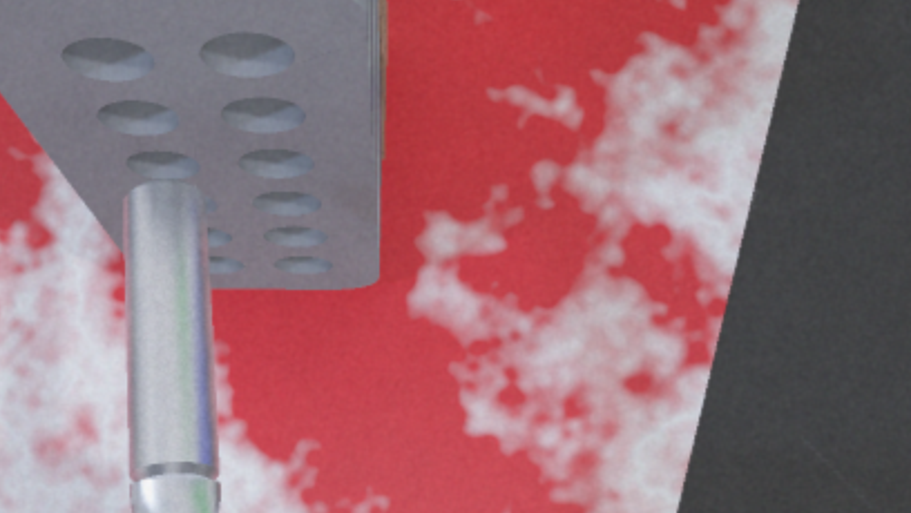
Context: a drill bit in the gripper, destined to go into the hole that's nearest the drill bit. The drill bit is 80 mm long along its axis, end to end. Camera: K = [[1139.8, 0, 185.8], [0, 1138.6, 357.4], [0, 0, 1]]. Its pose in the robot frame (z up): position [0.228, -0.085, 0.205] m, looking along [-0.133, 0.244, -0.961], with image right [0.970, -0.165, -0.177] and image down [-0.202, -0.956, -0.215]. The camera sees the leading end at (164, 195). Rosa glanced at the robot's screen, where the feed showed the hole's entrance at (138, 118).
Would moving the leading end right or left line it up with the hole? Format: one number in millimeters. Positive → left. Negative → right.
+3.8
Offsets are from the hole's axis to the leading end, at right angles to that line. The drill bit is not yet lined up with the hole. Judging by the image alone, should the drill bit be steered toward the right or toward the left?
Toward the left
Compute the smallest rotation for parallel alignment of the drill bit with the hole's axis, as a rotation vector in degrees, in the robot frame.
[9, -2, -7]
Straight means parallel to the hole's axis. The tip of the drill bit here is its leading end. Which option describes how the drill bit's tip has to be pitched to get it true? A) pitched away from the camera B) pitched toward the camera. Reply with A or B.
B
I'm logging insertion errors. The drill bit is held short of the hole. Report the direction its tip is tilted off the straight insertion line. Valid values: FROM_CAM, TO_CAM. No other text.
FROM_CAM
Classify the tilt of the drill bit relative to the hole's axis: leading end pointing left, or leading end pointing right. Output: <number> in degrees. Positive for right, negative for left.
-4.8
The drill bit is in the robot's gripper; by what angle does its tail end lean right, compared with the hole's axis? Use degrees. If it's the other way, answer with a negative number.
+4.8
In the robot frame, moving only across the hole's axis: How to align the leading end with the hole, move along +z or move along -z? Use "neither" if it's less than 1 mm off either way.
neither
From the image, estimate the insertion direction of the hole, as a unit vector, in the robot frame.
[0.22, 0.97, 0.00]
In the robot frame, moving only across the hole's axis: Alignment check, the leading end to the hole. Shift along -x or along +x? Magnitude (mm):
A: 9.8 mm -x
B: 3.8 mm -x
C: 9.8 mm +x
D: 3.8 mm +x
B
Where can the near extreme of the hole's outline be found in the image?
(139, 100)
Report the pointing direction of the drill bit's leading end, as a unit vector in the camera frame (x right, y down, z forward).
[-0.04, -0.93, 0.37]
